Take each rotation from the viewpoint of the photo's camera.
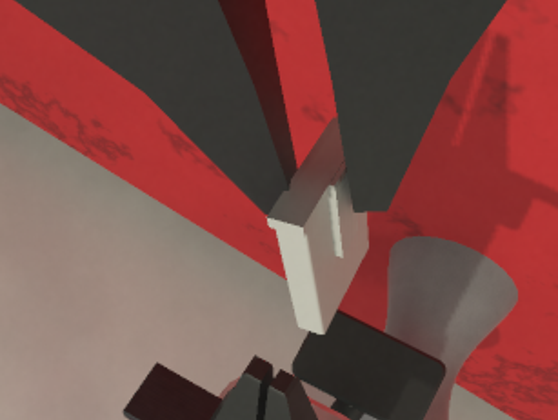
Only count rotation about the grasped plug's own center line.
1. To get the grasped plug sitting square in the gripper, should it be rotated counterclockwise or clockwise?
counterclockwise
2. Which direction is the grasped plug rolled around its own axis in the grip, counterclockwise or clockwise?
clockwise
